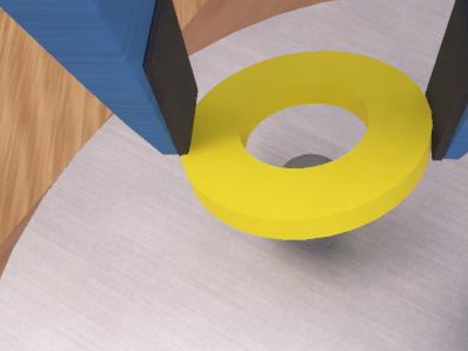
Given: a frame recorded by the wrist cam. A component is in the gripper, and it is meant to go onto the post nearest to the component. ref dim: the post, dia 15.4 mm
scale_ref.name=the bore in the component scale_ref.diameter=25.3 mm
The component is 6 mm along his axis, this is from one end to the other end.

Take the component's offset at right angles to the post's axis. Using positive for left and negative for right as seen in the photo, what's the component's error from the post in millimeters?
+1.0 mm
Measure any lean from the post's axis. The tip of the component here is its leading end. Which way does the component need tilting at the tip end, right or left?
Left
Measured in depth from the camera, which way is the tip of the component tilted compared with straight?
Toward the camera
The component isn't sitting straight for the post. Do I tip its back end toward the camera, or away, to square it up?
Toward
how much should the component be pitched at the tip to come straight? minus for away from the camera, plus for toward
-16°
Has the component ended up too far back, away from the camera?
Yes
